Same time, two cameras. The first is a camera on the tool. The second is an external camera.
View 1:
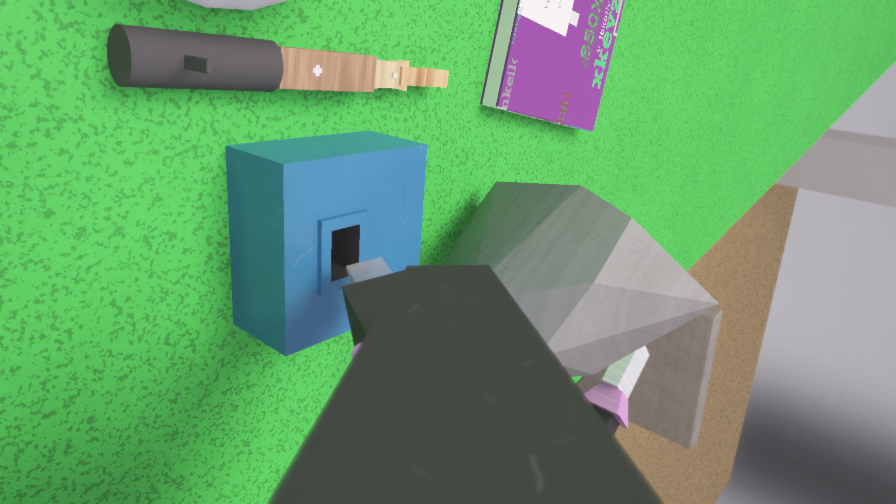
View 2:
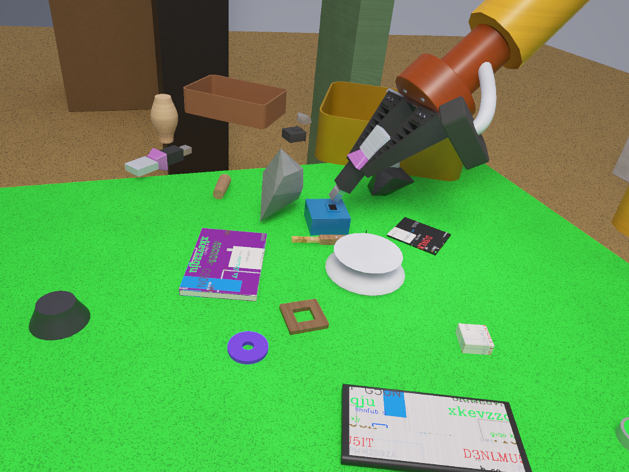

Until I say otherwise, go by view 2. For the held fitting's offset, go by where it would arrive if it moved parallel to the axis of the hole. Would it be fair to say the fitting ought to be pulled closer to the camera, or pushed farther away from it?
pulled
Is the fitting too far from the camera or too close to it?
Too far from the camera, by 5.1 mm.
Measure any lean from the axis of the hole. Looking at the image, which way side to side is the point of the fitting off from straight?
Left
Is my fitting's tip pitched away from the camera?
No.
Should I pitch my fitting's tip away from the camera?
Yes.
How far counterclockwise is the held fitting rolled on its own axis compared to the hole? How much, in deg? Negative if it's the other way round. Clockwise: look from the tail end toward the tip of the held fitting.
11
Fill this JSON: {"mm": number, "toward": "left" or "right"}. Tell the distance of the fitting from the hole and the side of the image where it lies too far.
{"mm": 1.4, "toward": "left"}
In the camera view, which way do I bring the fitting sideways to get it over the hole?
To the right
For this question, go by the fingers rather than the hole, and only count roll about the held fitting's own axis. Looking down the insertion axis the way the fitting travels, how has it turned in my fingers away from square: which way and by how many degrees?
Counterclockwise, 4 degrees
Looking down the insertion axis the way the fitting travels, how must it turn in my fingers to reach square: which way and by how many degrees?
Clockwise, 4 degrees
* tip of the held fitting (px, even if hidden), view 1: [367, 284]
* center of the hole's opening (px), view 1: [345, 252]
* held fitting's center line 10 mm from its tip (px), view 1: [378, 301]
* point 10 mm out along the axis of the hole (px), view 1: [375, 265]
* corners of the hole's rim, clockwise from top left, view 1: [331, 231], [360, 224], [358, 273], [330, 282]
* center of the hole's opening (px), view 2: [332, 207]
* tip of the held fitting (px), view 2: [332, 198]
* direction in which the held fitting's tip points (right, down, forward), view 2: [-0.57, 0.71, 0.40]
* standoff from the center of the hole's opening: 7.8 mm
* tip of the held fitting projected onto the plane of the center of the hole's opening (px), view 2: [331, 204]
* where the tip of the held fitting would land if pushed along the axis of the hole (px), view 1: [344, 274]
